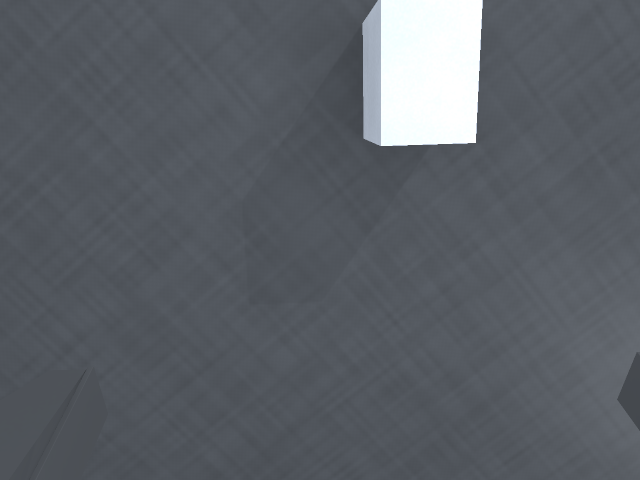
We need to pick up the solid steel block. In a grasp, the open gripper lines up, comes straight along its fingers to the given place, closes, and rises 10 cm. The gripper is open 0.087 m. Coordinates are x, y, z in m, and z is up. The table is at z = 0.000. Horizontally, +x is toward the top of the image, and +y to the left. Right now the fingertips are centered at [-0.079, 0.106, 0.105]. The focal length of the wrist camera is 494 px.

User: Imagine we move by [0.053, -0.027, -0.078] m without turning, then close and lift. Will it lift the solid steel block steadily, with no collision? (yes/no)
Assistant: yes
